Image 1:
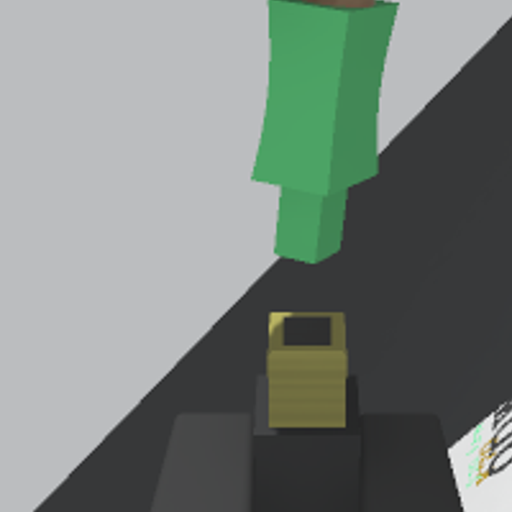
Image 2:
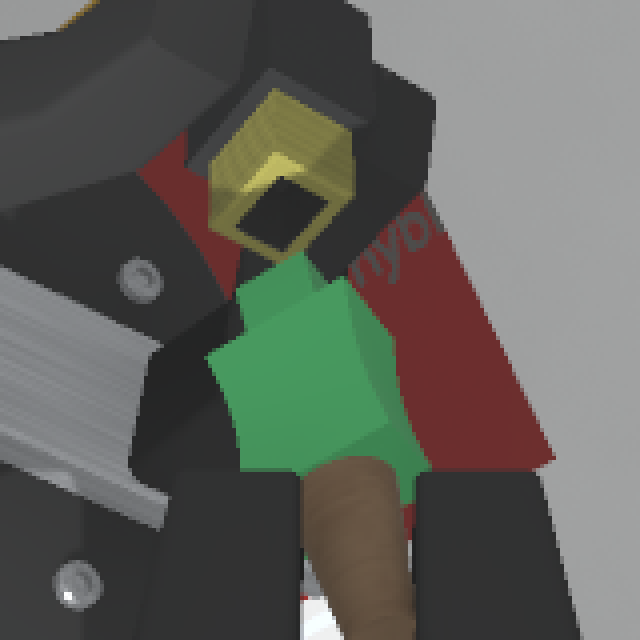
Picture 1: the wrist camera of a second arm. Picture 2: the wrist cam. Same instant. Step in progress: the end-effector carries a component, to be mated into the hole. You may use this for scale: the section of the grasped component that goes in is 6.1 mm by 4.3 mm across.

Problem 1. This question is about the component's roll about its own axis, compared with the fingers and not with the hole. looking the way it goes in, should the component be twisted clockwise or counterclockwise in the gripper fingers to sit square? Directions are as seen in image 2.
clockwise

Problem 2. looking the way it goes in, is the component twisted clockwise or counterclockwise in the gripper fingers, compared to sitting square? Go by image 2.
counterclockwise

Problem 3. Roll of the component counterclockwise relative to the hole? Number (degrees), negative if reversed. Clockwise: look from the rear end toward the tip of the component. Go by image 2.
-25

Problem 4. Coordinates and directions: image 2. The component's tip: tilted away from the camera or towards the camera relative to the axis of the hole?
away

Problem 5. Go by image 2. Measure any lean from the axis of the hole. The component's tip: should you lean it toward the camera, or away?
toward

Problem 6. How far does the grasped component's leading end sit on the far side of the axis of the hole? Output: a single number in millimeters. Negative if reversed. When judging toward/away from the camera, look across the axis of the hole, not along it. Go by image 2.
0.0

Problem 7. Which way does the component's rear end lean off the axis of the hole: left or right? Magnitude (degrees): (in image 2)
10° right

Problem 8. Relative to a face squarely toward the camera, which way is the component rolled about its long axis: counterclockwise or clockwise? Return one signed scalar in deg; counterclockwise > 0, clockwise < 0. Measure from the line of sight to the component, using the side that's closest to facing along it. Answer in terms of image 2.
+18
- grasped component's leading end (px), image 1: (307, 253)
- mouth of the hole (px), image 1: (307, 330)
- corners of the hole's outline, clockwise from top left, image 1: (284, 316), (330, 316), (330, 345), (283, 345)
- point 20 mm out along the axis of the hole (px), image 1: (307, 138)
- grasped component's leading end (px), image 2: (282, 286)
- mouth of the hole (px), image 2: (281, 214)
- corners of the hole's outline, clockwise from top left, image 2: (280, 176), (328, 202), (282, 252), (234, 227)
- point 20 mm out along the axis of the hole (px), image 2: (284, 390)
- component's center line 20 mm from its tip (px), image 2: (332, 460)
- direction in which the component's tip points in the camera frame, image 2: [-0.20, -0.69, 0.69]
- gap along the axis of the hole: 8.4 mm
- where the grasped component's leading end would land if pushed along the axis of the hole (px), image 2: (281, 215)
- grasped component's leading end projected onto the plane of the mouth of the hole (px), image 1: (307, 330)
